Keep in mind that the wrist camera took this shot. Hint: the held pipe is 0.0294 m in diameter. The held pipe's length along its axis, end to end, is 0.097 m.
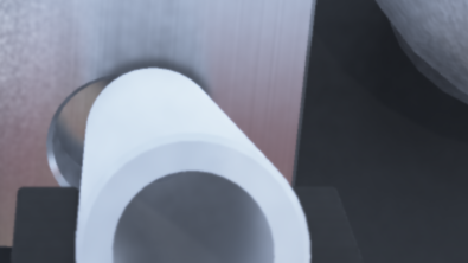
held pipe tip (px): (153, 135)
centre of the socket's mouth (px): (123, 146)
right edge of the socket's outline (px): (194, 139)
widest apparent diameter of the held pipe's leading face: 136 px
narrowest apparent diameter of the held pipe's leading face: 134 px
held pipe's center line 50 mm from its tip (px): (168, 179)
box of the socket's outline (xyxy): [52, 80, 194, 210]
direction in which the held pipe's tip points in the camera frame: [0.02, 0.05, 1.00]
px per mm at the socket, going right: 4.4
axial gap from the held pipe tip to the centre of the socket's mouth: 7.2 mm
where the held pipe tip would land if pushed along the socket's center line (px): (151, 121)
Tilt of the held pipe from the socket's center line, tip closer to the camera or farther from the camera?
farther
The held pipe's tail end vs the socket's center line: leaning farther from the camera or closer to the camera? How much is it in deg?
closer, 18°
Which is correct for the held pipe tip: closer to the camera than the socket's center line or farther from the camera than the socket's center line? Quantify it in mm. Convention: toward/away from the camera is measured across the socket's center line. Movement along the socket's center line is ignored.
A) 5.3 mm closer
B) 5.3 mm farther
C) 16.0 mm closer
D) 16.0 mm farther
A
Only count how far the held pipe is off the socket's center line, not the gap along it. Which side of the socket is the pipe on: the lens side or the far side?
the lens side
